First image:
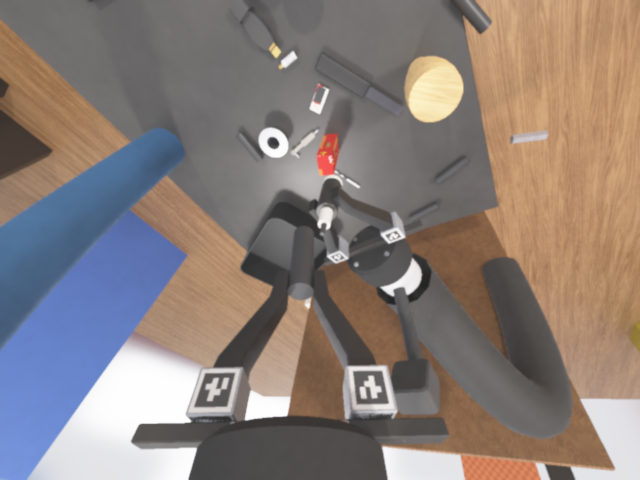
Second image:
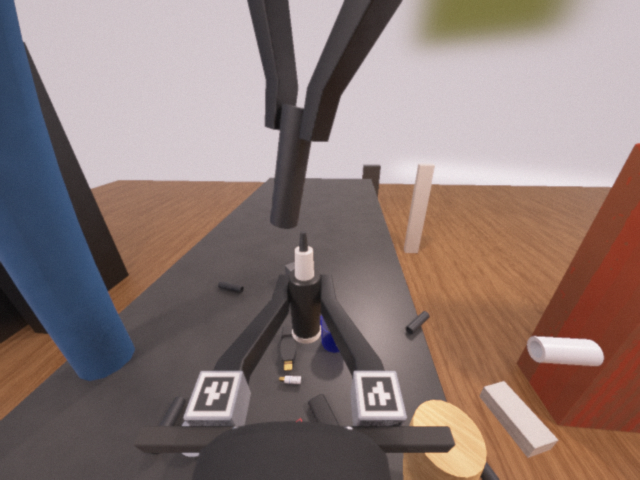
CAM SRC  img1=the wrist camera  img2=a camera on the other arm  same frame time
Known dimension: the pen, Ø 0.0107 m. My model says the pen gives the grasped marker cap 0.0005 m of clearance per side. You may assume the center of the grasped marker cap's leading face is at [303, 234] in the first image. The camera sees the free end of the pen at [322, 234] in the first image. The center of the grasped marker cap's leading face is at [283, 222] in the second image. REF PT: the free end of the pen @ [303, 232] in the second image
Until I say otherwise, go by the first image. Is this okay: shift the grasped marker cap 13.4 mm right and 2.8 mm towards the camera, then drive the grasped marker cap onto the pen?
No. Swing the grasped marker cap's tail end 8 deg left and 8 deg away from the camera, pivoting on its leading end. Then make that move, and guide it straight on.

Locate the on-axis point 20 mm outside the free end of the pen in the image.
[318, 253]

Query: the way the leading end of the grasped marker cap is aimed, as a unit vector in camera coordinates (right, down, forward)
[-0.02, -0.62, 0.79]

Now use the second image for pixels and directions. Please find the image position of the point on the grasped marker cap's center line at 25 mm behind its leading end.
[290, 177]

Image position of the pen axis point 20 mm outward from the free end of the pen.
[301, 194]

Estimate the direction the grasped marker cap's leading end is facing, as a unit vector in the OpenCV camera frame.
[-0.19, 0.86, 0.47]

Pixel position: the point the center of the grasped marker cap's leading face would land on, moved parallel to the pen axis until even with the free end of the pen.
[284, 225]

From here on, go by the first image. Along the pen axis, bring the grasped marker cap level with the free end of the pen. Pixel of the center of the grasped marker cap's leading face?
[304, 232]
